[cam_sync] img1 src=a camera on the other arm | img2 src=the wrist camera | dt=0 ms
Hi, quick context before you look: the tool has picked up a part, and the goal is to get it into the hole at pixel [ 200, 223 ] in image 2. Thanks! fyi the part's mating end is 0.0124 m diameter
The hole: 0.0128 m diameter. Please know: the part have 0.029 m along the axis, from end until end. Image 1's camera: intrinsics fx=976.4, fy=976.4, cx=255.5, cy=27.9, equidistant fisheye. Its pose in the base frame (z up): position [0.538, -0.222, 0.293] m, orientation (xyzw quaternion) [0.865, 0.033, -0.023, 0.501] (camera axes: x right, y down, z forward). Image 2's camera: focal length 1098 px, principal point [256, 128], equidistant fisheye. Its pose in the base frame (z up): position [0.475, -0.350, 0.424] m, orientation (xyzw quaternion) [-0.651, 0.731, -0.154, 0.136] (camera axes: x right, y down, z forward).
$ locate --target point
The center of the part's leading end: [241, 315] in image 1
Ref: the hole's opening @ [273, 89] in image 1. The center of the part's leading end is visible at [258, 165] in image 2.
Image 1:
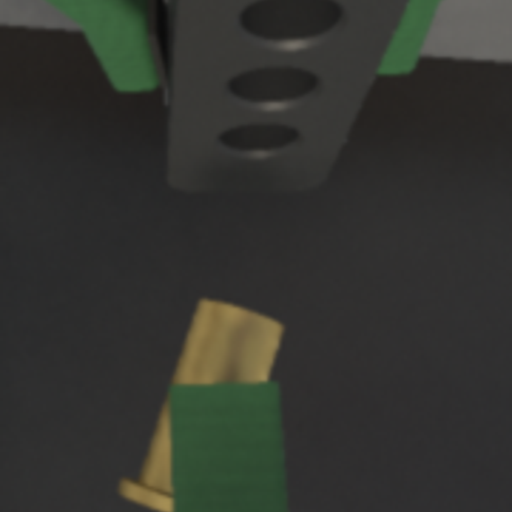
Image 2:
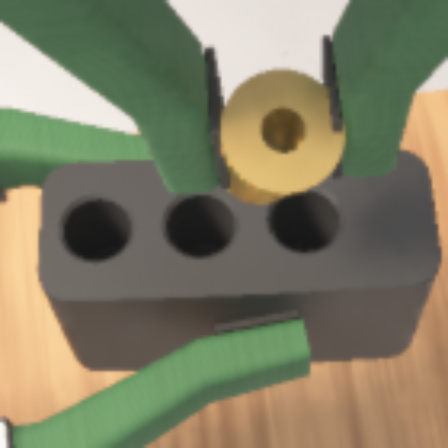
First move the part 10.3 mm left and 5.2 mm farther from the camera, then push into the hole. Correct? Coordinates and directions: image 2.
No. Swing the part's tail end 5.4° left and 20.1° farther from the camera, pivoting on its tip. Then make that move, and push it straight in.

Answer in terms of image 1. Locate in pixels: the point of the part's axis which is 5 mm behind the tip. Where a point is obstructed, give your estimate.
[230, 348]

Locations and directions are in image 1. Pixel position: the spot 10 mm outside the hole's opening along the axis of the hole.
[277, 154]

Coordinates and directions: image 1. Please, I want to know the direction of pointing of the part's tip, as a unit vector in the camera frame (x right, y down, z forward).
[0.30, -0.86, 0.41]

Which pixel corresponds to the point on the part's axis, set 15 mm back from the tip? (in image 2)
[270, 149]

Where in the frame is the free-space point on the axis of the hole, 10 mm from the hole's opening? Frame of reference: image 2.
[198, 198]

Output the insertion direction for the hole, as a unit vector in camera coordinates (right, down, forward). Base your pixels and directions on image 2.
[0.00, 0.51, 0.86]

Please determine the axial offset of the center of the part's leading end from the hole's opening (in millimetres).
30.5

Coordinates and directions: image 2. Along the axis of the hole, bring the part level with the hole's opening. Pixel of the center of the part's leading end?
[258, 245]

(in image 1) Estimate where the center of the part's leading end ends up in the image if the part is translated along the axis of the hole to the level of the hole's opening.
[232, 118]

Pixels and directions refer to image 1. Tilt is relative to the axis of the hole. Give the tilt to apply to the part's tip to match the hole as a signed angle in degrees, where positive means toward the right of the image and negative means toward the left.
-20.5°
